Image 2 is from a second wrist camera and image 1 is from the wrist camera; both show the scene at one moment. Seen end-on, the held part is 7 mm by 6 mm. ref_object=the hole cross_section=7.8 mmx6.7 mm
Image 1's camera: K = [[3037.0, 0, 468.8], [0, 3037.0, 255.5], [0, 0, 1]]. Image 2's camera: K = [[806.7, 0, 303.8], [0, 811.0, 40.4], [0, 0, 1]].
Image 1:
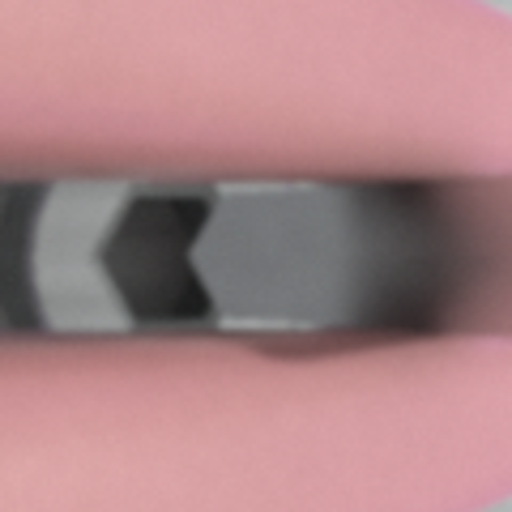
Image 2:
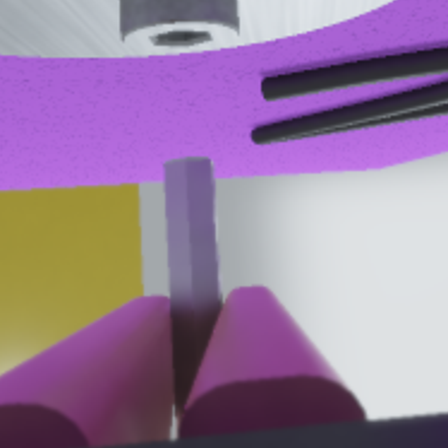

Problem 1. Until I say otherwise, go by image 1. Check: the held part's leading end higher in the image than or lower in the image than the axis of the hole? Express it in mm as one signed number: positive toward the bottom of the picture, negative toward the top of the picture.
-0.1
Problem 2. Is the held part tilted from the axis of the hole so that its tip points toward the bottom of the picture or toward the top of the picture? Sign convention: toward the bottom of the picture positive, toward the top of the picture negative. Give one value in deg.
0
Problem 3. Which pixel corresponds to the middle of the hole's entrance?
[172, 258]
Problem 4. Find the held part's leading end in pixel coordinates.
[255, 255]
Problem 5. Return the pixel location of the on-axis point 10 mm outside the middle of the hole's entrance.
[223, 258]
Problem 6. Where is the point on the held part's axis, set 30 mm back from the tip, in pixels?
[472, 255]
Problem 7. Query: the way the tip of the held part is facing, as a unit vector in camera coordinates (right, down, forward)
[-0.35, 0.00, 0.94]
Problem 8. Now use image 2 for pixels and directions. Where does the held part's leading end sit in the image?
[188, 159]
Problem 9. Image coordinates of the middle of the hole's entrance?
[181, 38]
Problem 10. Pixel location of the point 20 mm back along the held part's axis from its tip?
[198, 323]
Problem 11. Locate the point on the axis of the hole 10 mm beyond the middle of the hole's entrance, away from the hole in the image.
[185, 112]
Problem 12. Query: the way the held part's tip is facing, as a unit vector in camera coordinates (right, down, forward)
[-0.09, -0.96, 0.25]
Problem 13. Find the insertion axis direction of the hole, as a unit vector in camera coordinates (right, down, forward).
[-0.09, -0.96, 0.25]
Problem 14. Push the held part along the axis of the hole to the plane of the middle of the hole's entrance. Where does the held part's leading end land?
[182, 38]
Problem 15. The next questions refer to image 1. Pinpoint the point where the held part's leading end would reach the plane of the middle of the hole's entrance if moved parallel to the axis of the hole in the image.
[170, 256]
